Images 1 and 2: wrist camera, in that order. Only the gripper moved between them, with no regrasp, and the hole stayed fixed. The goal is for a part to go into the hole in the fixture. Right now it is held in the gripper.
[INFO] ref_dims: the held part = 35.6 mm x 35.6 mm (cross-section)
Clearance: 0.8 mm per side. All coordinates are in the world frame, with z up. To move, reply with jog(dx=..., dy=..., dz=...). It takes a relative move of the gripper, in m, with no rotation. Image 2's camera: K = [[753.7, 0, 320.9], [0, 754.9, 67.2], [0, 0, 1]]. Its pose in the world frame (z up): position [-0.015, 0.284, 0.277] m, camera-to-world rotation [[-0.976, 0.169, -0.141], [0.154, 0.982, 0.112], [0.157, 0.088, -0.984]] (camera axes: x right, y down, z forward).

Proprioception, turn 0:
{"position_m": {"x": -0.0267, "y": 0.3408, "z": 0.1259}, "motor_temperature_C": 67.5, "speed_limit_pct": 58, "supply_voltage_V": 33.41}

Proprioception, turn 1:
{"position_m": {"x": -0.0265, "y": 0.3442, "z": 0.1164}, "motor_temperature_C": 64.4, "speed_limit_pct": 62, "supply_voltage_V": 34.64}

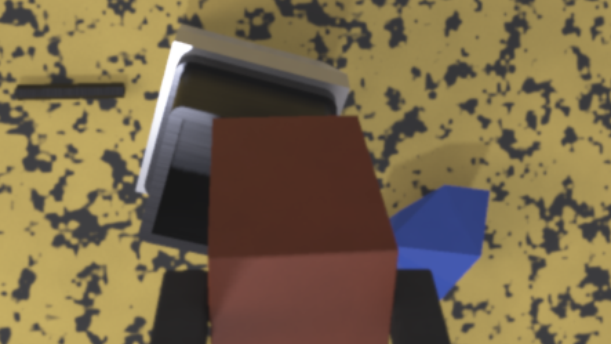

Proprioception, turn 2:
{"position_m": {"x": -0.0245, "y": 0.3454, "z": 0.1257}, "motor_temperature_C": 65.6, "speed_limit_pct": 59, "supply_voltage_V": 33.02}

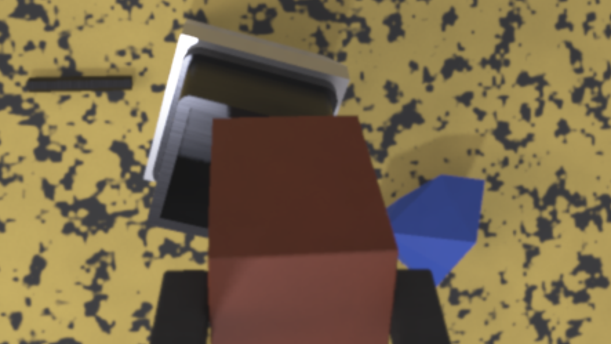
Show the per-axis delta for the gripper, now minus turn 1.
{"x": 0.0020, "y": 0.0012, "z": 0.0093}
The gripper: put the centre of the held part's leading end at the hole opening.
jog(dx=0.0111, dy=0.0034, dz=-0.0186)
